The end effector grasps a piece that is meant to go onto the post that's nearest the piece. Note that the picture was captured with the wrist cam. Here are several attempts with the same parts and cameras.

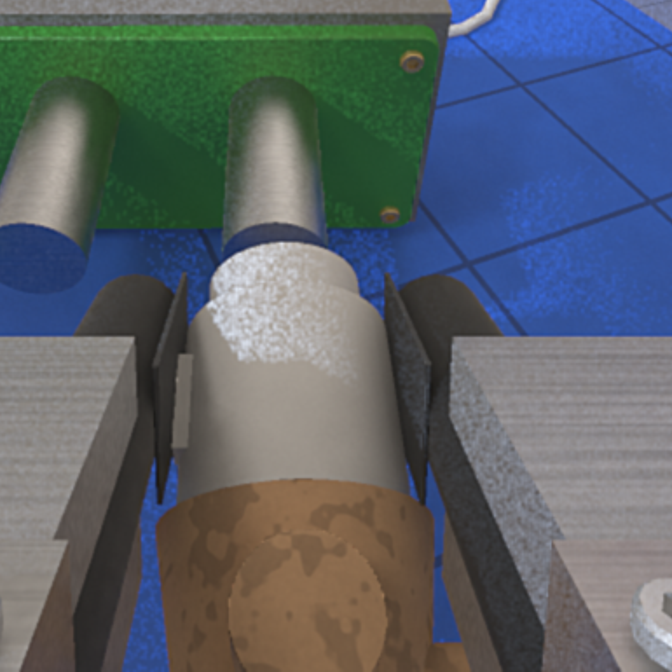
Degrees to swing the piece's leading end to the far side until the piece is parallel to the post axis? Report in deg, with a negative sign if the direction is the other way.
2
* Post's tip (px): (275,259)
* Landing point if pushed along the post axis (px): (282,236)
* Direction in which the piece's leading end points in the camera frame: [-0.02, -0.69, 0.73]

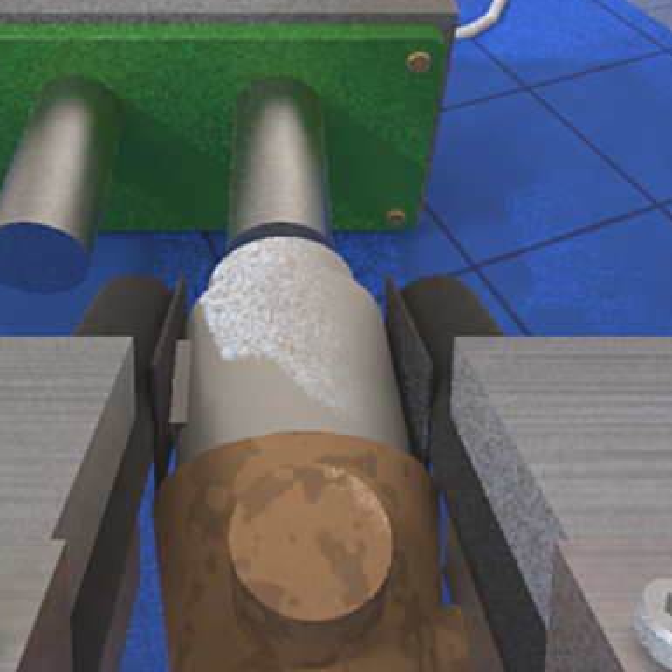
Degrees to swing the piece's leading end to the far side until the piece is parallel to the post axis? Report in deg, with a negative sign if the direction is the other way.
-7
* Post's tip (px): (280,259)
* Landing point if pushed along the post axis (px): (280,246)
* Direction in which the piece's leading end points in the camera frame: [-0.03, -0.56, 0.83]

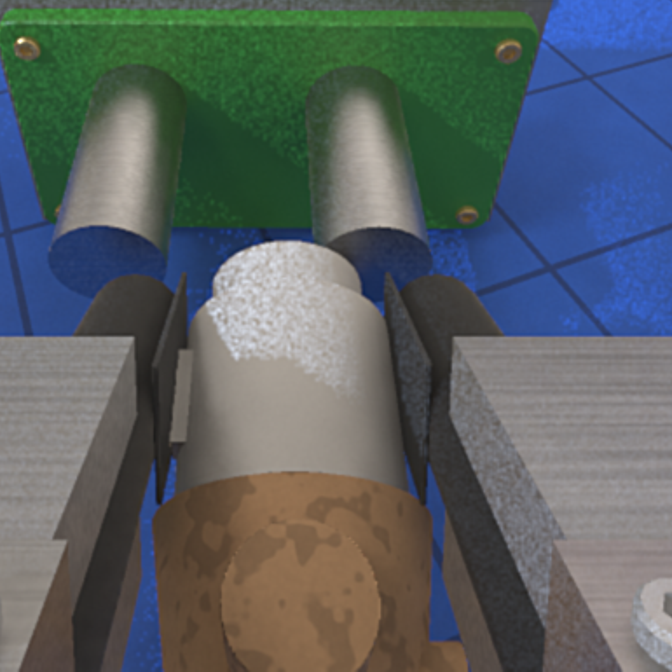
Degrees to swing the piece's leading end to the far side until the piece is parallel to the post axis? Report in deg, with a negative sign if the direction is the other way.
0
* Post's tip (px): (373,266)
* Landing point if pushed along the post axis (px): (286,276)
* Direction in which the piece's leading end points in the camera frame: [0.00, -0.67, 0.74]

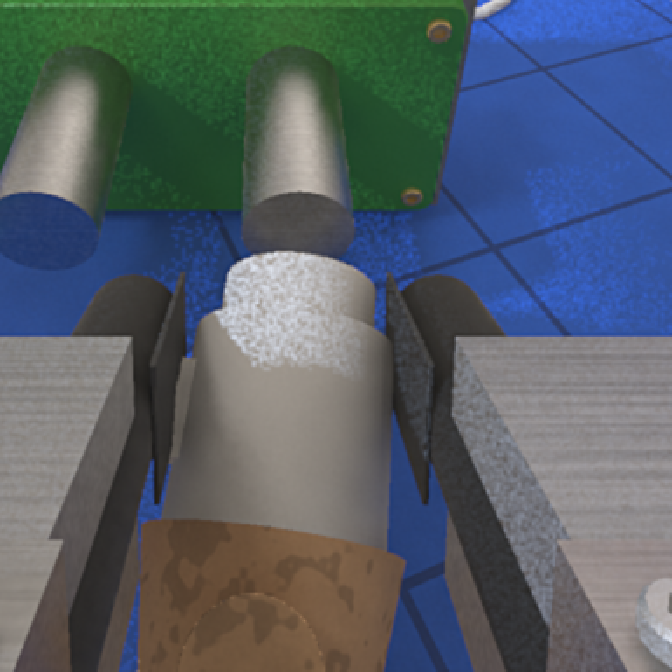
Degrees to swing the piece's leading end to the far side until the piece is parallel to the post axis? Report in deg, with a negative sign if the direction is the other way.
15
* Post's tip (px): (298,232)
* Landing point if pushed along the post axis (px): (299,241)
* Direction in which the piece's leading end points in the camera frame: [0.13, -0.82, 0.55]

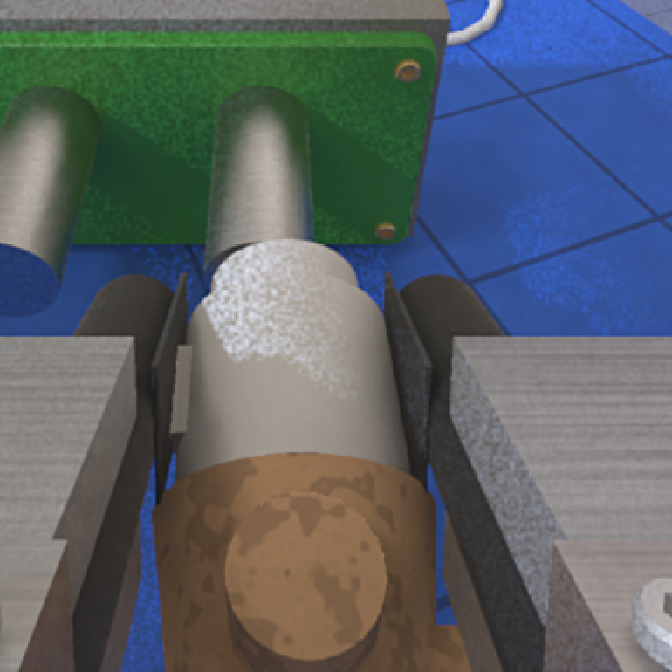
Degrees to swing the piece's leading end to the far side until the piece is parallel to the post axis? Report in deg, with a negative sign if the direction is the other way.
-2
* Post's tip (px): (260,281)
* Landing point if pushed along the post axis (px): (283,276)
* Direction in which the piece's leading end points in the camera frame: [-0.02, -0.61, 0.79]

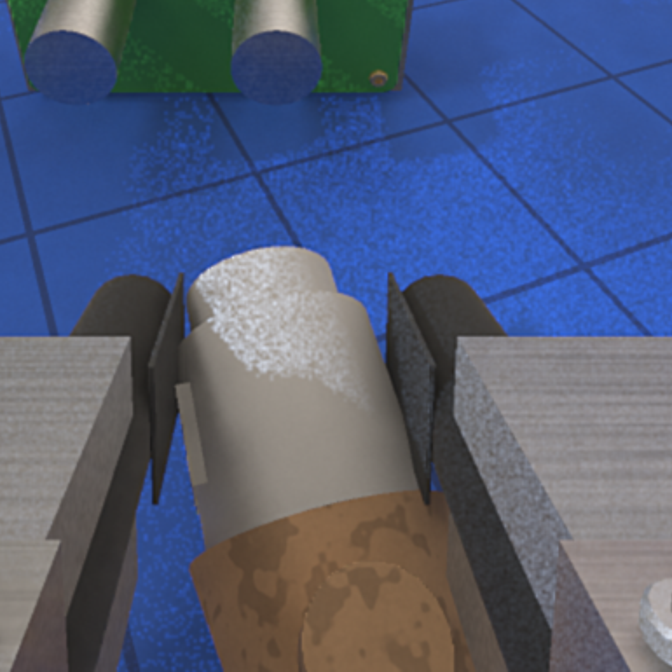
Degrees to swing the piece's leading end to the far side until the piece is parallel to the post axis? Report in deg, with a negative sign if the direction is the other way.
11
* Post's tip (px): (276,69)
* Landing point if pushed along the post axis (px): (260,89)
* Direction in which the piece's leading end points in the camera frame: [-0.23, -0.76, 0.61]

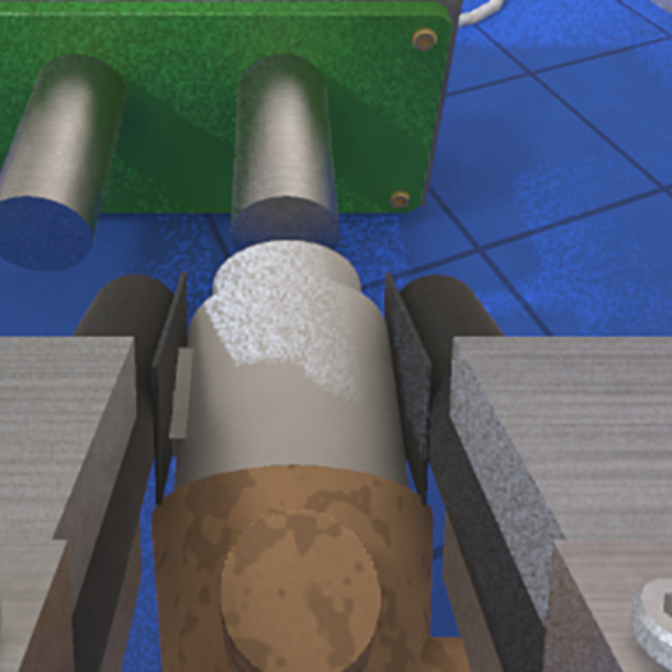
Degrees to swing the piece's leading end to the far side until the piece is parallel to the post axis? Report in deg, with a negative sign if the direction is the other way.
0
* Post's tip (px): (285,235)
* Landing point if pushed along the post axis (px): (285,235)
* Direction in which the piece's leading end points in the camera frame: [0.00, -0.65, 0.76]

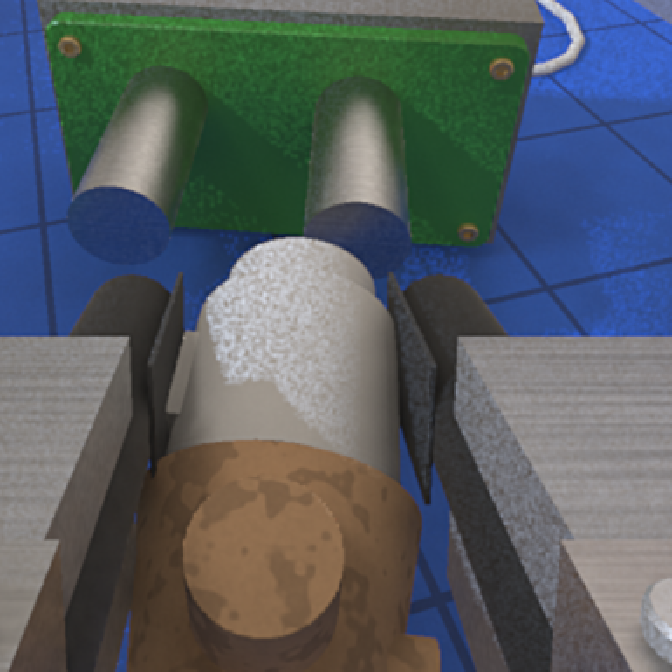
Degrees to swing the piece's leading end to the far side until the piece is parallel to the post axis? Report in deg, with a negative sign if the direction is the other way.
0
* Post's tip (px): (356,243)
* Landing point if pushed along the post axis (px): (306,234)
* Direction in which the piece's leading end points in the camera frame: [0.11, -0.58, 0.80]
